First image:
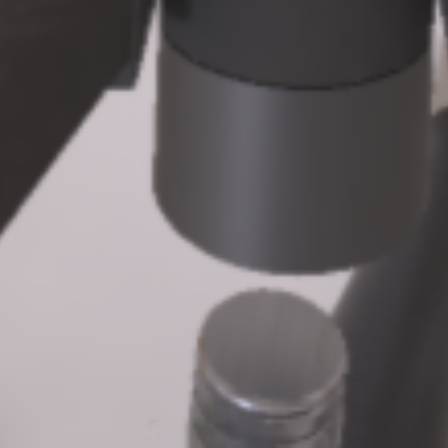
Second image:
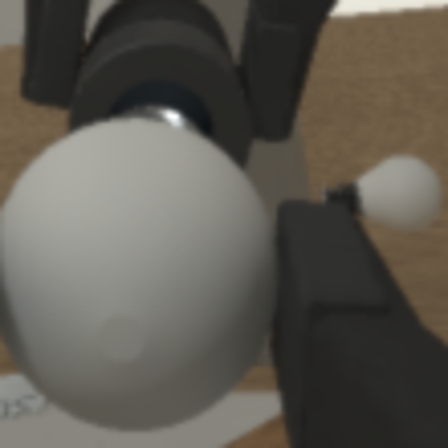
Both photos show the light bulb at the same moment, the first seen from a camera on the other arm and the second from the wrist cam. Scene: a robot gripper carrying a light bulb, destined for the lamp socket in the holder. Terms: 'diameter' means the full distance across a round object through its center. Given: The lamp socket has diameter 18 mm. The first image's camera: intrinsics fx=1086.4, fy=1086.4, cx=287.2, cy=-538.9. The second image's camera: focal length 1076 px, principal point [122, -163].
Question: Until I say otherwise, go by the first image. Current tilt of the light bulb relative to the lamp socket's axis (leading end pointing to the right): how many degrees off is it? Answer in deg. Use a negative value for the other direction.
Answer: 3

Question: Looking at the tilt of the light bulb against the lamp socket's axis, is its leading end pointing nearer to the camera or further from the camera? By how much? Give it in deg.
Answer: 0°

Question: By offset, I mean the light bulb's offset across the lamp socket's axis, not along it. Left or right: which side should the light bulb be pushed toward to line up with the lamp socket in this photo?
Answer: right

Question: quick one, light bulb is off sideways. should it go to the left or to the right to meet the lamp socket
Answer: to the right

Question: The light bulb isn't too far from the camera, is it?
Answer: No, it isn't.
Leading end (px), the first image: [272, 340]
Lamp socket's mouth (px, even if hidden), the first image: [290, 179]
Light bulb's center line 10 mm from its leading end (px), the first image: [263, 433]
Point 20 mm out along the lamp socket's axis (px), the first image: [283, 364]
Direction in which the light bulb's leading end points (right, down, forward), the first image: [0.09, -1.00, 0.02]
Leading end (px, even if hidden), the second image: [152, 160]
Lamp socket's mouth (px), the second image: [159, 134]
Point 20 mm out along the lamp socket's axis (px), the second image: [160, 176]
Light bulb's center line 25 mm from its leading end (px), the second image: [140, 226]
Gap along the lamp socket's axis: 16.7 mm
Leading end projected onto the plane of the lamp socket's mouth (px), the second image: [152, 126]
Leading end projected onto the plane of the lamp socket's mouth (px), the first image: [278, 185]
